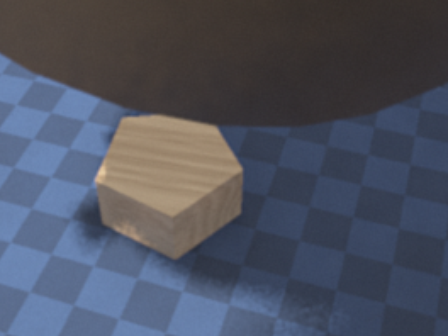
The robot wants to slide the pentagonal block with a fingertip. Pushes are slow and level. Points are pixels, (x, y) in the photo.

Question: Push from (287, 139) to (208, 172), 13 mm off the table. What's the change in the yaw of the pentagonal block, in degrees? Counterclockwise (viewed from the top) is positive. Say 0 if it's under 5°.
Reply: -6

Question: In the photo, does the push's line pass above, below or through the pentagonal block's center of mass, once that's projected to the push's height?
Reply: Below it

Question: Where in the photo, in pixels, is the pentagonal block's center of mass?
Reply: (169, 179)

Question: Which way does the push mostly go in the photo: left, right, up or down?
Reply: left
